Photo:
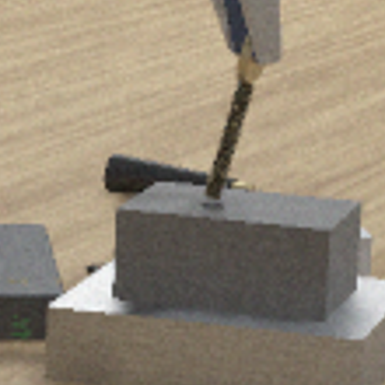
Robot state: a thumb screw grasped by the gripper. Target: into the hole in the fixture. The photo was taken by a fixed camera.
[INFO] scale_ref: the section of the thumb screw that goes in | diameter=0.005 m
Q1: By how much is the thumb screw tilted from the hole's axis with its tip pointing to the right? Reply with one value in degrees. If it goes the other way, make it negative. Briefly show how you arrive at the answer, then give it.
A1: Tip at [212, 196]
30 mm back along its center line: [245, 86]
If it were straight, that would be at [218, 82]
The difference has a component of 27.2 px to the right
At about 3.9 px/mm, that's 27.2 / 3.9 = 7.0 mm
Its top leans asin(7.0 / 30) = 13° that way, so its tip points to the left
Answer: -13
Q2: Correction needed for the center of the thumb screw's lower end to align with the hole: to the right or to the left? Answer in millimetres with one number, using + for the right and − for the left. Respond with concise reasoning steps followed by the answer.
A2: Tip at [212, 196], hole at [212, 205]
Gap along the axis ≈ 0.7 mm
Pushed straight in, it lands at [211, 199]
Its miss has a component of 1.1 px to the left
Scale that way ≈ 3.91 px/mm
Offset = 1.1 / 3.91 = 0.3 mm
Answer: 0.3
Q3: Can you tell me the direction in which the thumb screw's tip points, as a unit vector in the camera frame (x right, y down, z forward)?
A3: [-0.29, 0.95, 0.06]
